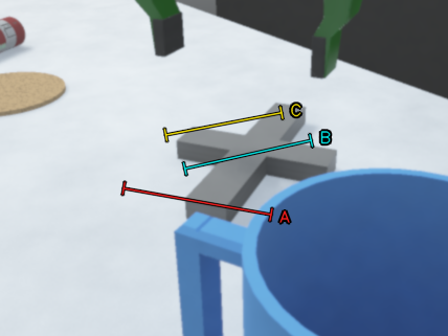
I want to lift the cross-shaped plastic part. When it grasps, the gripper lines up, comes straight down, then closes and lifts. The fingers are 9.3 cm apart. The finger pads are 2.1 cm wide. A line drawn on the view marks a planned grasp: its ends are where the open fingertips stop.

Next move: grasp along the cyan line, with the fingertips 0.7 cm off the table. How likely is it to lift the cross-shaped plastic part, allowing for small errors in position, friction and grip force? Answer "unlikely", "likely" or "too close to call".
likely
